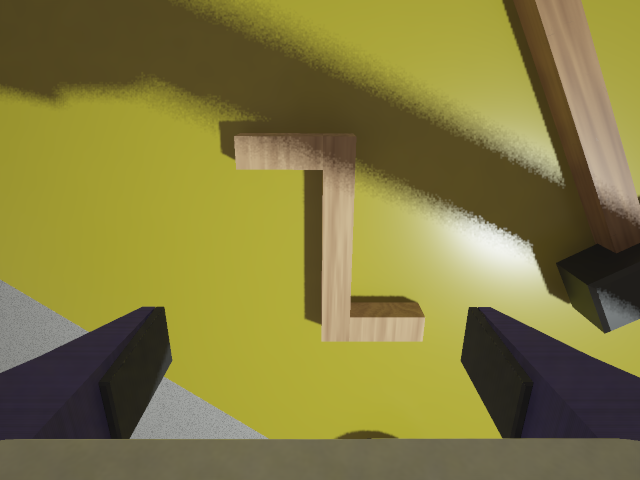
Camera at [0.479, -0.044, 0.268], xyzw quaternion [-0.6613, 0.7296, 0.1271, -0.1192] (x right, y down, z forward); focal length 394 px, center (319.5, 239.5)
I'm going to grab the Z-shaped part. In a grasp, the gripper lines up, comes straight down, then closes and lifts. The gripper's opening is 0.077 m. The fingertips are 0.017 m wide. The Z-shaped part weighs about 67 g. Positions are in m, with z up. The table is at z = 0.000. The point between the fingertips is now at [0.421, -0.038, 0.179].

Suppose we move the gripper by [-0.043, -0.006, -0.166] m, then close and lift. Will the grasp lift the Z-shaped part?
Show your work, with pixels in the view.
Open fingertips: [276, 249] and [387, 249]
Their height above the table: 0.013 m
Way in: clear.
The fingers overlap it by 0.009 m from their tips.
Width at the pads: 0.019 m
Once gripped, the pads press on it head-on.
Weight: about 67 g
Center of mass: [336, 242], 0.004 m horizontally from the middle of where it's gripped
The pads can hold that.
Answer: Yes.
